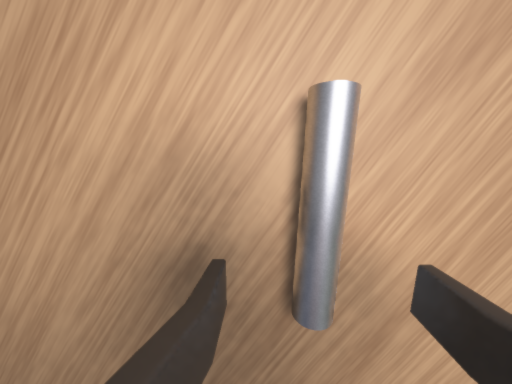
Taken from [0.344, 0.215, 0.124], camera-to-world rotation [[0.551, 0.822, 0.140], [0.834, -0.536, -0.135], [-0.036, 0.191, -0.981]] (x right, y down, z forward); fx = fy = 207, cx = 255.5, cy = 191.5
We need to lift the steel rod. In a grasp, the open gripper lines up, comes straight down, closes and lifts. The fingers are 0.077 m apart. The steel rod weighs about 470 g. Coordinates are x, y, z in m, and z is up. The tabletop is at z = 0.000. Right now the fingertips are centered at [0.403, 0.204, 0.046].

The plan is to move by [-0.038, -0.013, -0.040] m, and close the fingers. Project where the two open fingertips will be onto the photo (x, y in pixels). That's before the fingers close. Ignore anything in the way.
[184, 202] and [315, 205]

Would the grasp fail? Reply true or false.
true
